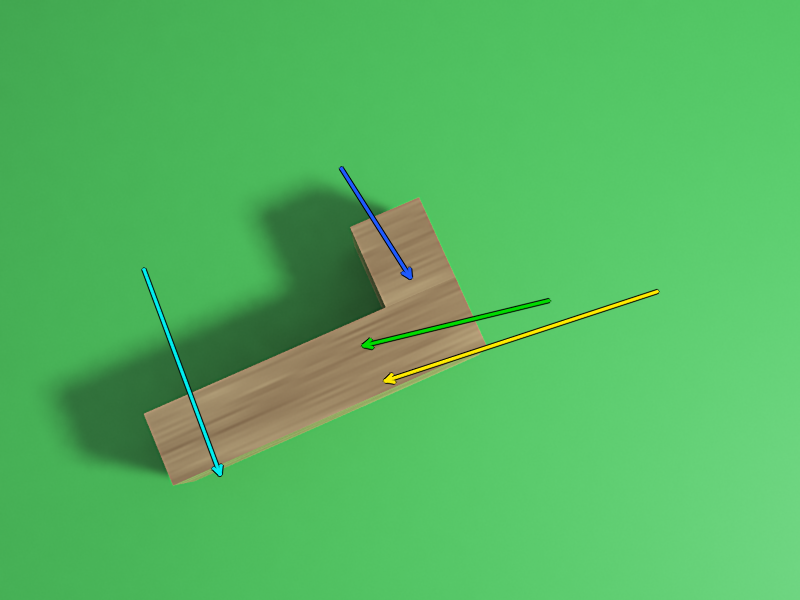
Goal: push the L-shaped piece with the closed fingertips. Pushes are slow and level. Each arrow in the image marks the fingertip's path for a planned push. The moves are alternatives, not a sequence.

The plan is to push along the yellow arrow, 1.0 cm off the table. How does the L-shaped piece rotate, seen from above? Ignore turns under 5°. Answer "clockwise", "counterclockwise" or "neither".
clockwise

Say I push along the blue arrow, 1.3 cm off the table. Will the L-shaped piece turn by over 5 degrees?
Yes
